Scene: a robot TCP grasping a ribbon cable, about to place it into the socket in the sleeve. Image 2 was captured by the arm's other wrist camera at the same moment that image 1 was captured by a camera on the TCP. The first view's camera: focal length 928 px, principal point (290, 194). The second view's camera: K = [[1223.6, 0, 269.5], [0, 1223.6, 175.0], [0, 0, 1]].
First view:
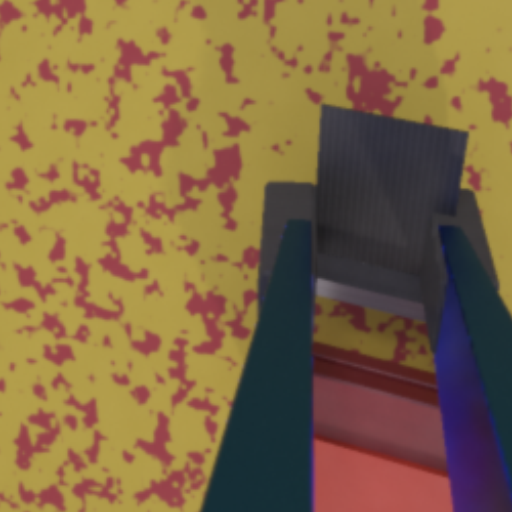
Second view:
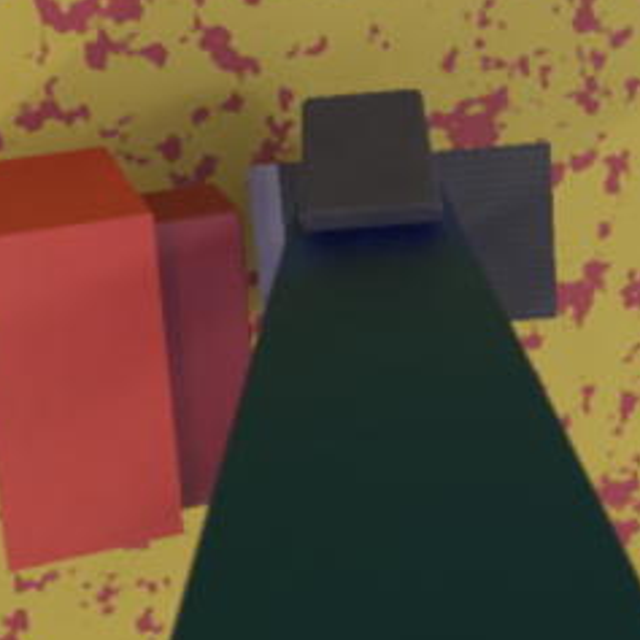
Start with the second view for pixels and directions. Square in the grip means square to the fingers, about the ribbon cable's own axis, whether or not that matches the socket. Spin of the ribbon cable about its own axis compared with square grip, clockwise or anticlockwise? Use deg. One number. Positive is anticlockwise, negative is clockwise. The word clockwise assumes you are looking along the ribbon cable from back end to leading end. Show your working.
Across its leading end, its midline runs from (247, 168) to (265, 337)
Square in the fingers, that would run from (246, 180) to (266, 322)
So it's rolled about 18° clockwise
=> -18

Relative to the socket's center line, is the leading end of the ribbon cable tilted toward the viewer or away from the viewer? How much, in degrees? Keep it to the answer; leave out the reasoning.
Away, 18 degrees

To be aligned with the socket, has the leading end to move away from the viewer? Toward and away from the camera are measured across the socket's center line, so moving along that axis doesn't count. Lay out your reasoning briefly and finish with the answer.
The second view: leading end at (256, 254), socket at (239, 336)
The first view: leading end at (372, 307), socket at (383, 374)
Let g be the gap along the axis, d the offset away from the second view's camera, and s the offset downward in the second view
s ≈ -10.2 mm
In the second view it looks 4.3 mm out along the axis: 0.98 g - 0.21 d - 0.01 s = 4.3
In the first view it looks 11.6 mm out along the axis: 0.91 g + 0.37 d - 0.19 s = 11.6
Solving: g = 6.5 mm, d = 10.2 mm
=> No

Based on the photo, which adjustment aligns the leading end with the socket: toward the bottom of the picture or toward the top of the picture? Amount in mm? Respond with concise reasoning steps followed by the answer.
Leading end at (256, 254), socket at (239, 336)
Gap along the axis ≈ 6.5 mm
Pushed straight in, it lands at (210, 262)
Its miss has a component of 78.5 px toward the top of the picture
Scale that way ≈ 7.68 px/mm
Offset = 78.5 / 7.68 = 10.2 mm
=> Down, 10.2 mm

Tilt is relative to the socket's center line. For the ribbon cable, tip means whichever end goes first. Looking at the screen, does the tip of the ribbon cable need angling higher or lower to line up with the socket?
Lower

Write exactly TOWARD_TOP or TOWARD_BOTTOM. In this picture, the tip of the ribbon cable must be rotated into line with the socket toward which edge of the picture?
TOWARD_BOTTOM
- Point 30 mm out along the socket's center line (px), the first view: (417, 210)
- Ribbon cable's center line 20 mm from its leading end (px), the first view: (382, 219)
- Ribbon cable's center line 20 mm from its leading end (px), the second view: (403, 243)
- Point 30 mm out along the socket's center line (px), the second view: (457, 297)
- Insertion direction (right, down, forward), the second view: [-0.96, 0.14, -0.25]
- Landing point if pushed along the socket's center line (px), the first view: (366, 339)
